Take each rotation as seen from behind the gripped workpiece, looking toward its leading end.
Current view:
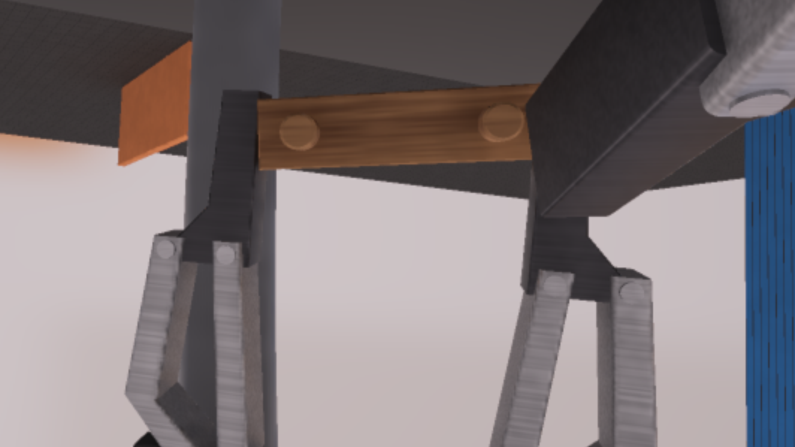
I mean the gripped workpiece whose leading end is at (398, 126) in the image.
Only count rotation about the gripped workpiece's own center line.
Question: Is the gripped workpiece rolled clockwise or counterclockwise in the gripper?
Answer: clockwise
